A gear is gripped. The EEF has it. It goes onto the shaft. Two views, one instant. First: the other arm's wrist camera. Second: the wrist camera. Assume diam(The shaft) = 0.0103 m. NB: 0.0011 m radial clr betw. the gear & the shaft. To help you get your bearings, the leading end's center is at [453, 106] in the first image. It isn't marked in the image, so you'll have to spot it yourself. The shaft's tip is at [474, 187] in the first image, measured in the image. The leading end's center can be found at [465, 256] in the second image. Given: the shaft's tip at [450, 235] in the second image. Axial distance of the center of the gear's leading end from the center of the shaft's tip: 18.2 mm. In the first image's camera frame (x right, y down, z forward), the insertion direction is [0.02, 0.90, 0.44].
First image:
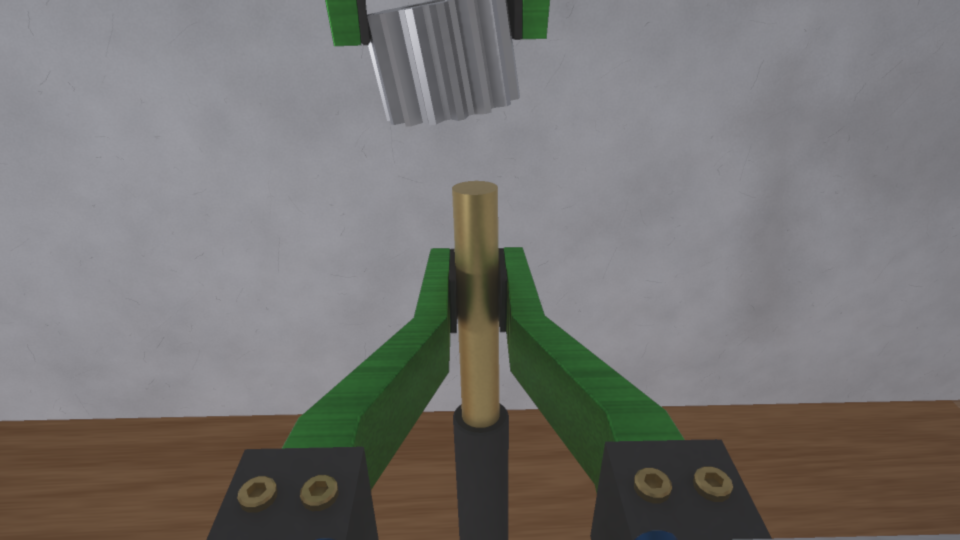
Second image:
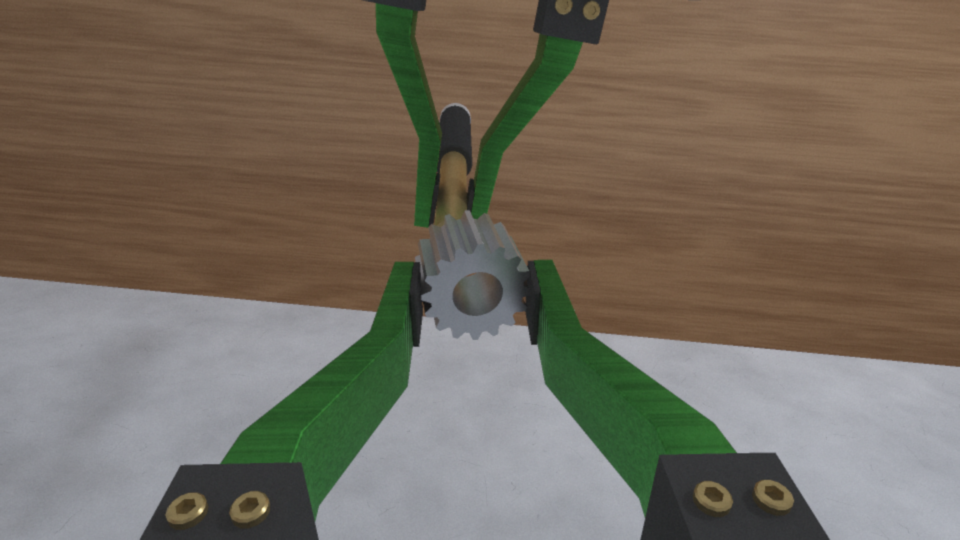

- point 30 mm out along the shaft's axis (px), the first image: [471, 42]
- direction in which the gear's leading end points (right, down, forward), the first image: [0.17, 0.87, 0.46]
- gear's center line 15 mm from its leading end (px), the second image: [474, 285]
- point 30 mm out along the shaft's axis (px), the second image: [448, 287]
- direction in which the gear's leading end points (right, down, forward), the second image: [-0.18, -0.49, 0.85]
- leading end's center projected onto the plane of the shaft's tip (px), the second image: [465, 227]
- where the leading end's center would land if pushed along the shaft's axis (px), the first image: [457, 192]

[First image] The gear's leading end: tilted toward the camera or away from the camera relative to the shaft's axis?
away

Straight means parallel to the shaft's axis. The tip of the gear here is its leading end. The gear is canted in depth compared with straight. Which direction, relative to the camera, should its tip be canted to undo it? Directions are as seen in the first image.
Toward the camera

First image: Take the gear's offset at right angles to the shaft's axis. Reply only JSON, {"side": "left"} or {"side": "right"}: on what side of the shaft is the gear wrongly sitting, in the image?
{"side": "left"}

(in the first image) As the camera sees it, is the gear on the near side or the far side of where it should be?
the near side

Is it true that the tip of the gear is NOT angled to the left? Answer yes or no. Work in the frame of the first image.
yes

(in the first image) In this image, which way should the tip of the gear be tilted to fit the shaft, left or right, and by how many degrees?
Left, 9 degrees
